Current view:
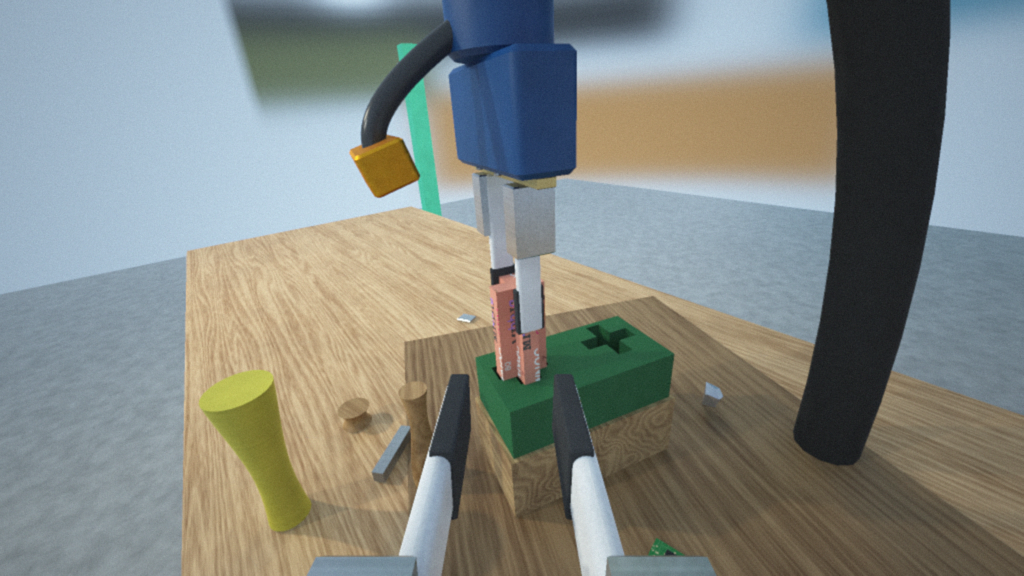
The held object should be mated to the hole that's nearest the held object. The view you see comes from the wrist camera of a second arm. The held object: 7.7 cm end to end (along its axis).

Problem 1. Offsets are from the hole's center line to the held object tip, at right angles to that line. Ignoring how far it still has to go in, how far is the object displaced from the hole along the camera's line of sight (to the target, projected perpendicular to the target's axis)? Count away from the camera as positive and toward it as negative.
-5 mm
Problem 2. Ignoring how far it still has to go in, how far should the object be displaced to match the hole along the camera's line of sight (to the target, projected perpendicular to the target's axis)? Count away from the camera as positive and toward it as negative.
+5 mm
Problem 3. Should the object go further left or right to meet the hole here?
left
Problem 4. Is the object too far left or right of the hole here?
right
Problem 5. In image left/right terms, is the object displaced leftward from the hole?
No
